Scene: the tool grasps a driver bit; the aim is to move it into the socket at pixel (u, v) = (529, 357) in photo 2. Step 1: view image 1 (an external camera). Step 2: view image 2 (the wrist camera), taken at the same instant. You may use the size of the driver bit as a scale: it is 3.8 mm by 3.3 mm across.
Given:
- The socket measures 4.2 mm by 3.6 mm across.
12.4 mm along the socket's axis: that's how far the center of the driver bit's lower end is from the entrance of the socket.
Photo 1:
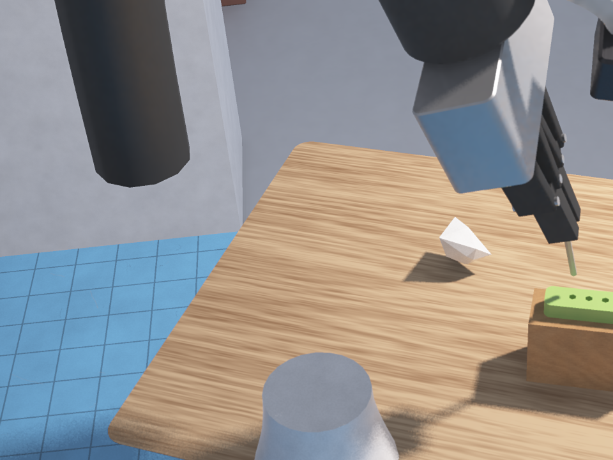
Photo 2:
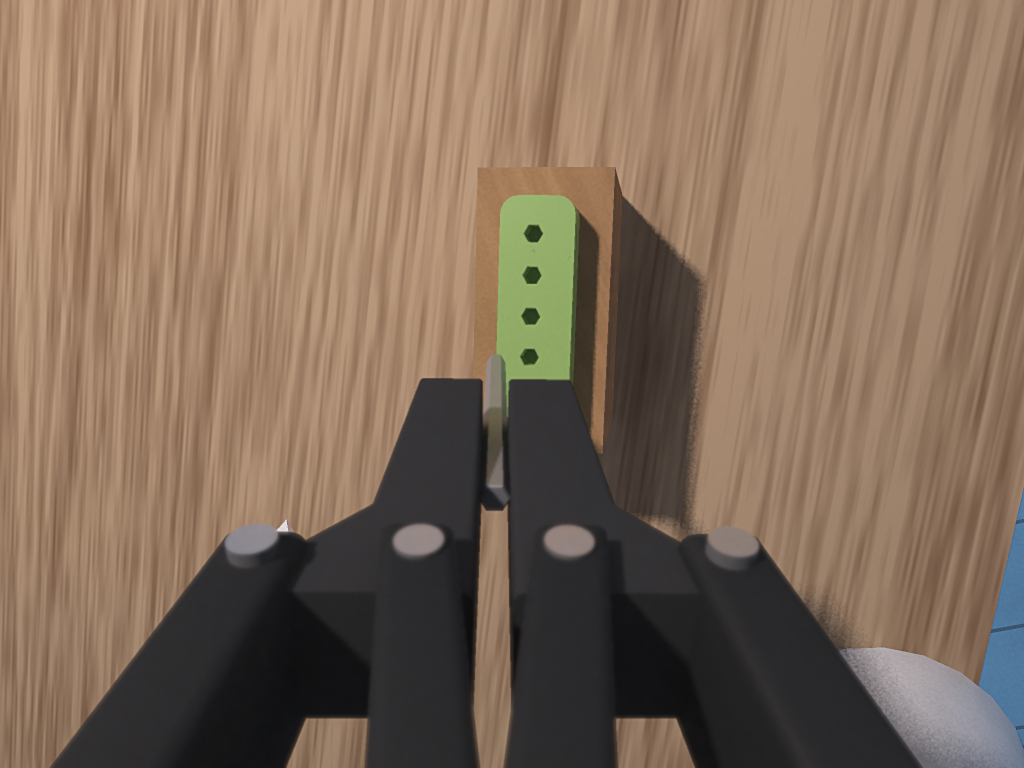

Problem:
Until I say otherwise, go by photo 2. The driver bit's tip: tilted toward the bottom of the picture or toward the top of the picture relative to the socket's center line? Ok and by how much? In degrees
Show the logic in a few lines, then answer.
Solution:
Tip at (496, 362)
50 mm back along its center line: (495, 448)
If it were straight, that would be at (420, 393)
The difference has a component of 55.4 px toward the bottom of the picture
At about 7.21 px/mm, that's 55.4 / 7.21 = 7.7 mm
Its tail end leans asin(7.7 / 50) = 9° that way, so its tip points toward the top of the picture
Final answer: 9° up
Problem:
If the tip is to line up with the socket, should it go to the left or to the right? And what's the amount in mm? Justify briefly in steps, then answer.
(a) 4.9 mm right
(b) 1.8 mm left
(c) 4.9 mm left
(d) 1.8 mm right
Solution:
Tip at (496, 362), socket at (529, 357)
Gap along the axis ≈ 12.4 mm
Pushed straight in, it lands at (507, 357)
Its miss has a component of 21.9 px to the left
Scale that way ≈ 4.48 px/mm
Offset = 21.9 / 4.48 = 4.9 mm
Final answer: a
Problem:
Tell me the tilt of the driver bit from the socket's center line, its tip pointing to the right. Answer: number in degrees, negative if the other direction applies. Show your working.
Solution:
Tip at (496, 362)
50 mm back along its center line: (495, 448)
If it were straight, that would be at (420, 393)
The difference has a component of 71.3 px to the right
At about 7.08 px/mm, that's 71.3 / 7.08 = 10.1 mm
Its tail end leans asin(10.1 / 50) = 12° that way, so its tip points to the left
Final answer: -12
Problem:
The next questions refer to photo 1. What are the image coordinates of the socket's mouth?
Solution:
(572, 296)
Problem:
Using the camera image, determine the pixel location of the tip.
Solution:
(573, 274)
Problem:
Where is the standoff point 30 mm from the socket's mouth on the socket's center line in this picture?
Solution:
(575, 254)
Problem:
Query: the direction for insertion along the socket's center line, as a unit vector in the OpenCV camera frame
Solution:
[0.09, 0.79, 0.60]
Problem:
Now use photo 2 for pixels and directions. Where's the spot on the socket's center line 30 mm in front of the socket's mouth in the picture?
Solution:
(502, 370)
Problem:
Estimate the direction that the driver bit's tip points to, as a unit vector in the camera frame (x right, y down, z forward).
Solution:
[-0.02, -0.27, 0.96]
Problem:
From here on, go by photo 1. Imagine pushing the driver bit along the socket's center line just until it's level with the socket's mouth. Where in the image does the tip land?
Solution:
(572, 291)
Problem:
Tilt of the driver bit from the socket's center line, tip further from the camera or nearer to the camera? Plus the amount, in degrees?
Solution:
12° further
